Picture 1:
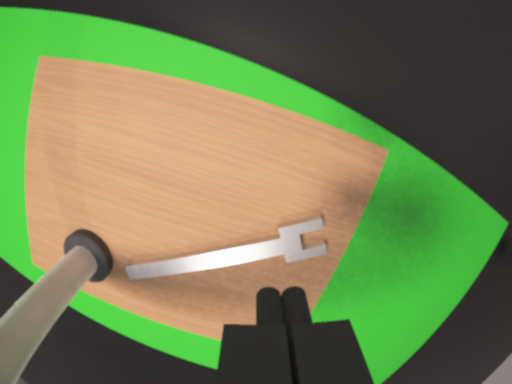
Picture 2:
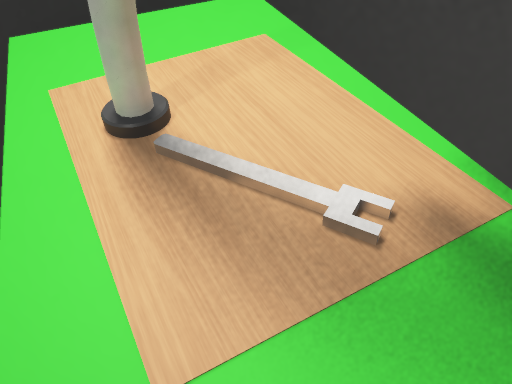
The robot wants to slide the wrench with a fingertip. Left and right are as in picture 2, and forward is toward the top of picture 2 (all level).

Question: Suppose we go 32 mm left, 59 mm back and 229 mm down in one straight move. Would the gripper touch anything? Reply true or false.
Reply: true
